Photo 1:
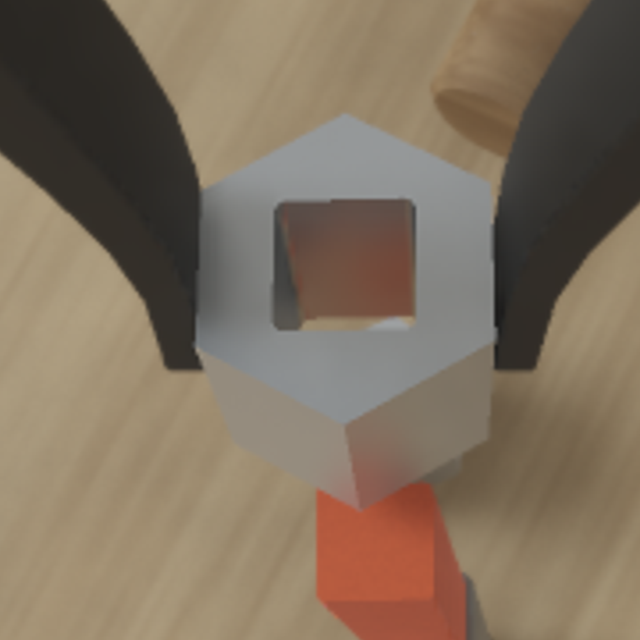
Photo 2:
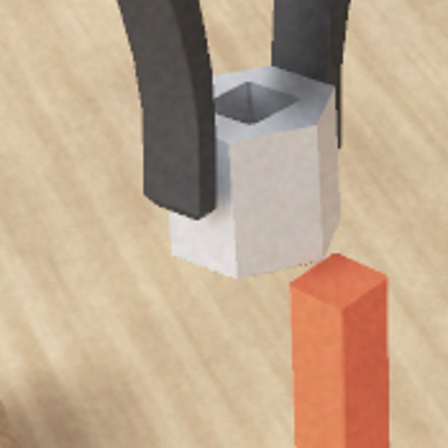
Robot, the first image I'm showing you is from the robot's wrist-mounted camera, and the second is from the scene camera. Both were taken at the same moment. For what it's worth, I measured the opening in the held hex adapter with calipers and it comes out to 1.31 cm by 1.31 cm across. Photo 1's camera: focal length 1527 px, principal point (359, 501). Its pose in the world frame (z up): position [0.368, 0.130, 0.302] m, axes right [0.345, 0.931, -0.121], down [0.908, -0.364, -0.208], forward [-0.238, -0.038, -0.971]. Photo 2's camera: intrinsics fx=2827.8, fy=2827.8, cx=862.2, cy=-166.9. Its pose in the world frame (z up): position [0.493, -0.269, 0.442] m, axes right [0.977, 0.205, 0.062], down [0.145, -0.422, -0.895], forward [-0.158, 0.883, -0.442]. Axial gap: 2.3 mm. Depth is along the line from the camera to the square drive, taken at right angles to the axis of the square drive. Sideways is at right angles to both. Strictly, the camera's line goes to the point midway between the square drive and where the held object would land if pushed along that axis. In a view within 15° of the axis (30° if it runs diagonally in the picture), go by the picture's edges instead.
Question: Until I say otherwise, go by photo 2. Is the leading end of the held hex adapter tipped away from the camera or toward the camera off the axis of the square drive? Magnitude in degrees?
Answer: 6 deg toward
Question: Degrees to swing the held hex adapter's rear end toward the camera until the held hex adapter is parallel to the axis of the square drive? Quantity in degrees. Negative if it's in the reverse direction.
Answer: 6
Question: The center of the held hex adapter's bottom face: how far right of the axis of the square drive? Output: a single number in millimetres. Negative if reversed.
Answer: -14.0
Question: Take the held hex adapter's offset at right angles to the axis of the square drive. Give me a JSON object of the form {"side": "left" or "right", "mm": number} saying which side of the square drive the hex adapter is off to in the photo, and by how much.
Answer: {"side": "left", "mm": 14.0}
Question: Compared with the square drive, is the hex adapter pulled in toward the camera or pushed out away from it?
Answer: Pushed out
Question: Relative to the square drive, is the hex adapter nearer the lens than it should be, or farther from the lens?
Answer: Farther
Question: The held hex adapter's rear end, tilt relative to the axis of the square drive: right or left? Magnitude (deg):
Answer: 1 deg left
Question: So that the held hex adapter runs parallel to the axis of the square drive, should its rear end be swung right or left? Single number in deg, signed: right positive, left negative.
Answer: 1
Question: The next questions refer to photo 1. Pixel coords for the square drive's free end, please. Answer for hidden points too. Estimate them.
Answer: (374, 541)
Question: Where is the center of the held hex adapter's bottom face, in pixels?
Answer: (360, 373)
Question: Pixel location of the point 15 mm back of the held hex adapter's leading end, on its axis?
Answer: (352, 317)
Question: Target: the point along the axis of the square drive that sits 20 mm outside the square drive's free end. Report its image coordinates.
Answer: (350, 503)
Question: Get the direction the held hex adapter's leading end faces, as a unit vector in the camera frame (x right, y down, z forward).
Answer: [0.06, 0.29, 0.95]
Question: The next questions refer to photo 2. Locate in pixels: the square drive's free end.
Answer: (338, 280)
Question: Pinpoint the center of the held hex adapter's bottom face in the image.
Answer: (257, 237)
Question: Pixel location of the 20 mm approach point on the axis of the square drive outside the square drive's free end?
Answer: (336, 186)
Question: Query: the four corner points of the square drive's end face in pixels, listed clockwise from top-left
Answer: (287, 284), (335, 251), (389, 276), (341, 310)
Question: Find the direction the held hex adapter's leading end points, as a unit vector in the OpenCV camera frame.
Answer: [-0.02, 0.94, 0.35]
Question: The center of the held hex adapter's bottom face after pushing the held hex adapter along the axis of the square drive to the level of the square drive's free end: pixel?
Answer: (258, 248)
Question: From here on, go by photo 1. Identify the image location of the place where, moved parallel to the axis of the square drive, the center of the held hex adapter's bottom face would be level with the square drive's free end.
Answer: (363, 379)
